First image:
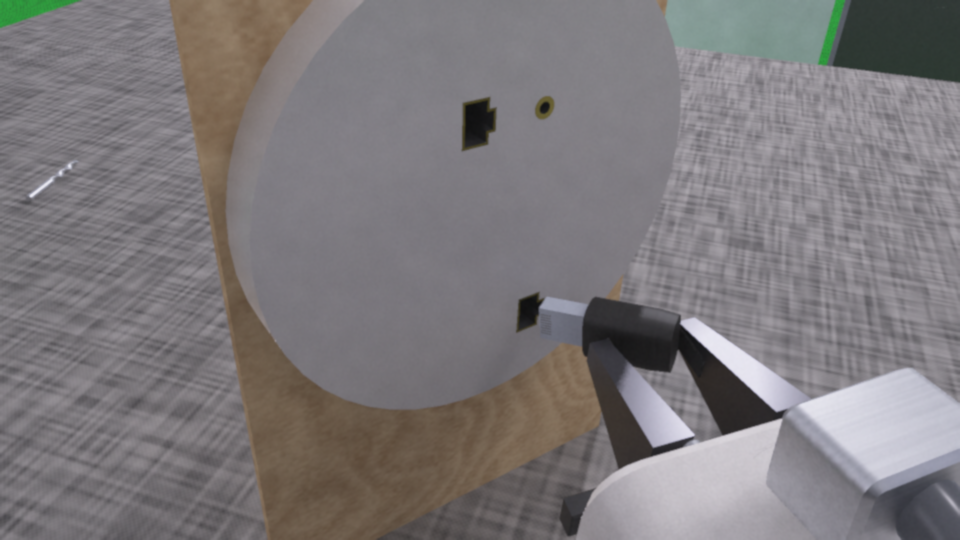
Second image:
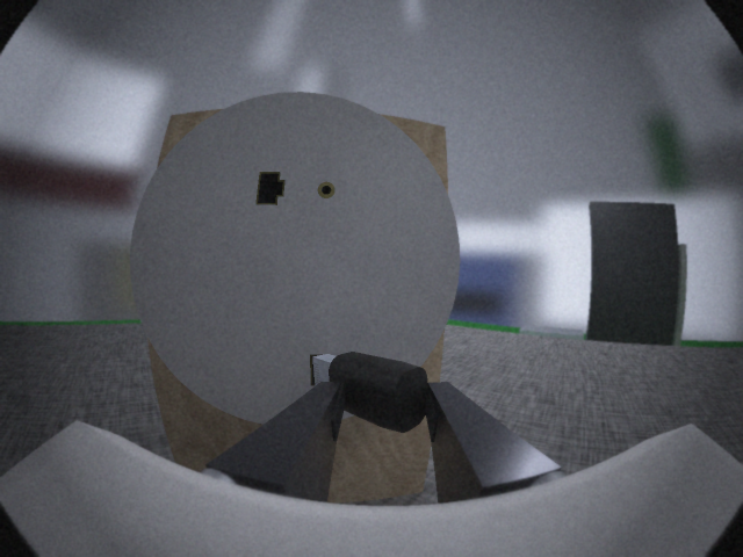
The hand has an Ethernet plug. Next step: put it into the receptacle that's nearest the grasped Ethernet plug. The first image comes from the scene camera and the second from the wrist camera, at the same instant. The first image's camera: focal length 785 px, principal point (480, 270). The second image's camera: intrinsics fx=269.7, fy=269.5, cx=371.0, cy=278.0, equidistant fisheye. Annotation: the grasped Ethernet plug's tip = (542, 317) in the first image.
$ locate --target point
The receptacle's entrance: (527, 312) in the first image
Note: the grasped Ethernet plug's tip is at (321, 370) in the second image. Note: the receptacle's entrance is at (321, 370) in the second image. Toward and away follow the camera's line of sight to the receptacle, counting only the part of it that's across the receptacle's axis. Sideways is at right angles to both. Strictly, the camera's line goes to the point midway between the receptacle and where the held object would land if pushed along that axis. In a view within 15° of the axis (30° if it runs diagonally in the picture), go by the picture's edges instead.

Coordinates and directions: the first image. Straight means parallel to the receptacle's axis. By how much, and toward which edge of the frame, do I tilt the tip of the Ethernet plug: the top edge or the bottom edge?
28° toward the top edge

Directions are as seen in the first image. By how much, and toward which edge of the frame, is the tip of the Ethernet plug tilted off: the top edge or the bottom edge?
28° toward the bottom edge

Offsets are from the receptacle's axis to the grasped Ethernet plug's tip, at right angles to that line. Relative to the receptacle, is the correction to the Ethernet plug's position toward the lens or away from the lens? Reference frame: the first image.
Away from the lens

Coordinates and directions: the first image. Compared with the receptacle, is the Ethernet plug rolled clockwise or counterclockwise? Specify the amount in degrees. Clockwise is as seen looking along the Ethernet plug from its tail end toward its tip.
Counterclockwise, 3°

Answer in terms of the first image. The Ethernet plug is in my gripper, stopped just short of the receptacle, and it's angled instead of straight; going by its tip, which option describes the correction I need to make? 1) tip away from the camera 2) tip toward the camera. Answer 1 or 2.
1

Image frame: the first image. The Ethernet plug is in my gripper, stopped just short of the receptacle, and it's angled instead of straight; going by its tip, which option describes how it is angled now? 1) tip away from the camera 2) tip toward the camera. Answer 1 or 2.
2

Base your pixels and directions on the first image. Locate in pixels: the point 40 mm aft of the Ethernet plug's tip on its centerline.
(669, 342)

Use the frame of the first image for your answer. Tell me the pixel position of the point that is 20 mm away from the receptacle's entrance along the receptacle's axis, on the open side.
(566, 345)

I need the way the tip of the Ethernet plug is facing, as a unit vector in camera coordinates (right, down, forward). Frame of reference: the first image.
[-0.91, -0.17, 0.38]

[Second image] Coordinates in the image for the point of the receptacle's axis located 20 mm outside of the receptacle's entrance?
(322, 392)

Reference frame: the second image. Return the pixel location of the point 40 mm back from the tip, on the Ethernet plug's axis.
(407, 399)

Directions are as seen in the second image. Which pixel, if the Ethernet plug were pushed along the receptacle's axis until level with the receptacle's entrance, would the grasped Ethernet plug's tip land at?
(320, 363)

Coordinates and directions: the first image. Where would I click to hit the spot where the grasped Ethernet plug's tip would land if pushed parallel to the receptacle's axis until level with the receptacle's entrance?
(528, 304)
